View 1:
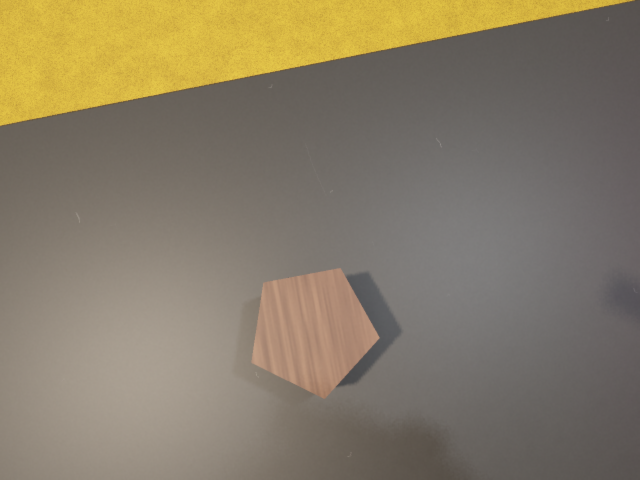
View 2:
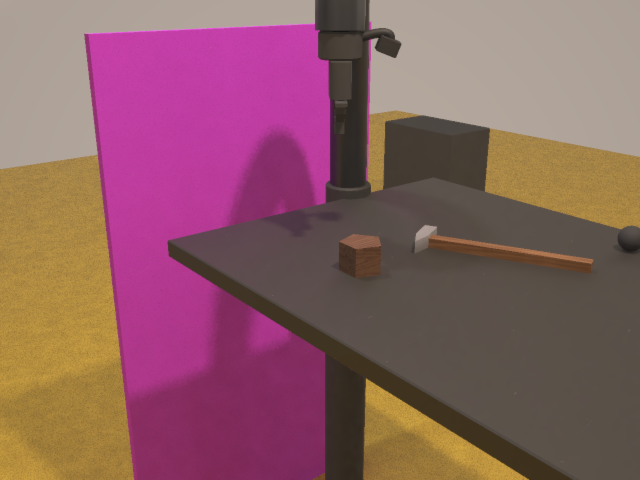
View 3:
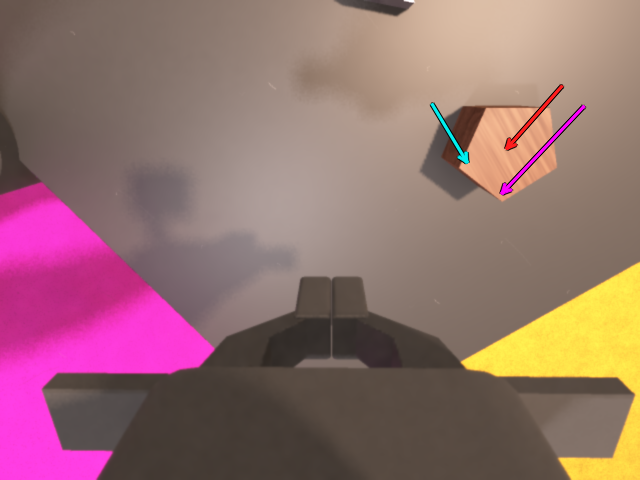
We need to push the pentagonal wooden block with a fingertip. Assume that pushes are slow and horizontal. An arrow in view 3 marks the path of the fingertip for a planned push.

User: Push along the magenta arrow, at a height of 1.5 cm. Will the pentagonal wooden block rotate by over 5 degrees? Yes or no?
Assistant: Yes
